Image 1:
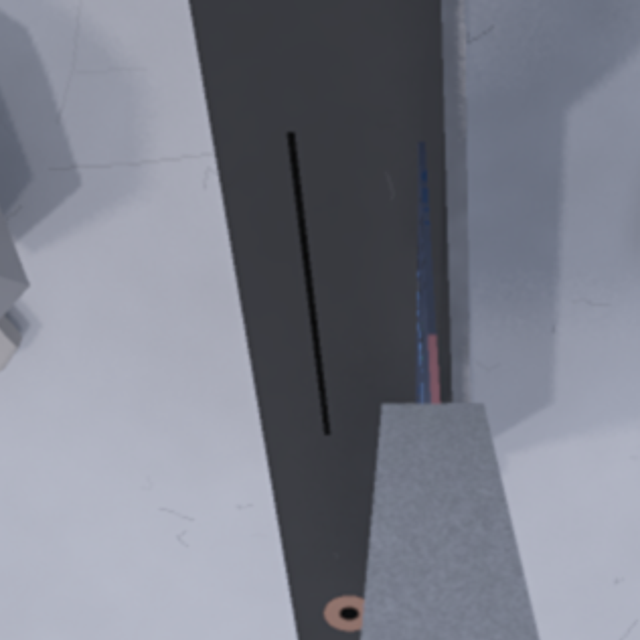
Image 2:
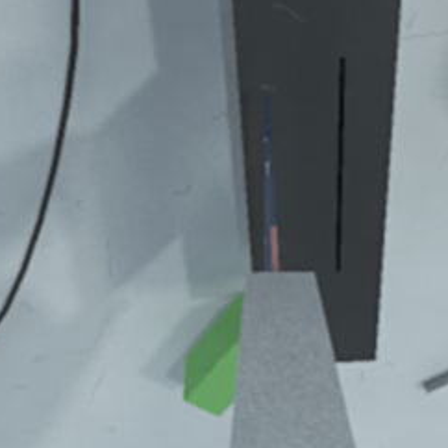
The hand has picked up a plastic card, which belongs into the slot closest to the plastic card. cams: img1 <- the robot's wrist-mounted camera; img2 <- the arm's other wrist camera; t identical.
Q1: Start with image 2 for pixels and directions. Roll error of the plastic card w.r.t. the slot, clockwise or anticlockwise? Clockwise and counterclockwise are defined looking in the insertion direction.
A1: clockwise
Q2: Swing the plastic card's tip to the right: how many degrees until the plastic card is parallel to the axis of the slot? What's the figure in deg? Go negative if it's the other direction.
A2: 0.0
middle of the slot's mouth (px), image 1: (311, 299)
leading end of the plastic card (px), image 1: (419, 314)
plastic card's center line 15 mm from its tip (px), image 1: (422, 373)
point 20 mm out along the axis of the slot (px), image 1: (306, 373)
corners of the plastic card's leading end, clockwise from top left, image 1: (418, 151), (425, 151), (420, 448), (415, 448)
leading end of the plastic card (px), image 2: (266, 212)
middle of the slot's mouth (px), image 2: (340, 175)
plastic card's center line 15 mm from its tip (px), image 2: (268, 251)
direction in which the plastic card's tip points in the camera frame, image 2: [0.00, -0.74, 0.67]
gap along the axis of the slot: 9.9 mm
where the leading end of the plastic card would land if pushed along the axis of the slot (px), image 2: (266, 188)
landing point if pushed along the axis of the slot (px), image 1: (418, 279)
